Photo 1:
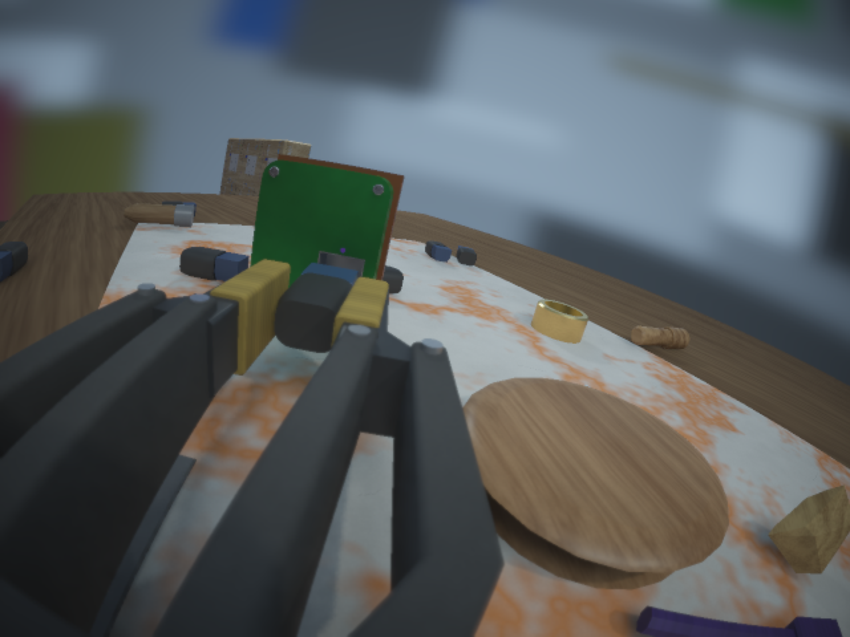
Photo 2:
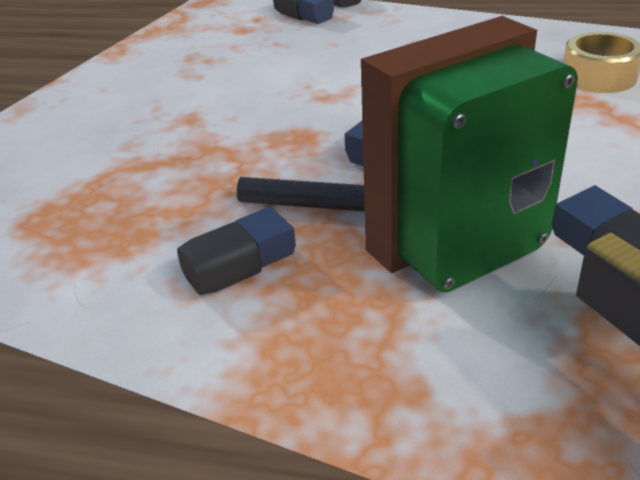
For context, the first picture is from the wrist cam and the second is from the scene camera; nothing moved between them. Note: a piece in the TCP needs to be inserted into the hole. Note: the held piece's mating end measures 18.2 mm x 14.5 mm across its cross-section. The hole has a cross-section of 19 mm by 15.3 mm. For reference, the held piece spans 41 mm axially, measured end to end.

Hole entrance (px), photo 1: (339, 273)
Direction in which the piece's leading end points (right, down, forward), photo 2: [-0.53, -0.53, 0.66]
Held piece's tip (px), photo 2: (571, 211)
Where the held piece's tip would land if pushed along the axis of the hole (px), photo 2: (532, 187)
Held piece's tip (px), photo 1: (332, 284)
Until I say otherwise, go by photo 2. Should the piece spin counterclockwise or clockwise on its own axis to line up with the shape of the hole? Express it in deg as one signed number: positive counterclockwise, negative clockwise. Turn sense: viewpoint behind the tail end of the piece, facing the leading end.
-1
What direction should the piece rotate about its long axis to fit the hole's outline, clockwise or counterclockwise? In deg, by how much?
1° clockwise
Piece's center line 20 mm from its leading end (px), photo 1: (321, 302)
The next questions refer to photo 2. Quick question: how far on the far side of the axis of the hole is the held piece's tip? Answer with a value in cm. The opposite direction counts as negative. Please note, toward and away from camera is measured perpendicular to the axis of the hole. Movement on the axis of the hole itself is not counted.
0.05
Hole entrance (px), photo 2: (530, 188)
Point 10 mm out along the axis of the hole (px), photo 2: (551, 201)
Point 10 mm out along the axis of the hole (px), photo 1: (334, 279)
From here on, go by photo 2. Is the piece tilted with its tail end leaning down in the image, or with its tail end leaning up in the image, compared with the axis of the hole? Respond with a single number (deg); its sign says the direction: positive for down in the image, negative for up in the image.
2
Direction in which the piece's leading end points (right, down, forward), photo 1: [-0.03, -0.38, 0.92]
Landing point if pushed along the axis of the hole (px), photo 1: (340, 273)
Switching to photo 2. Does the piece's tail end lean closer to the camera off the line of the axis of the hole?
No
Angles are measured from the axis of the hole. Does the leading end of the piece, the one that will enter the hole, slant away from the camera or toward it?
toward
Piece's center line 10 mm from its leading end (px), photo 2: (594, 226)
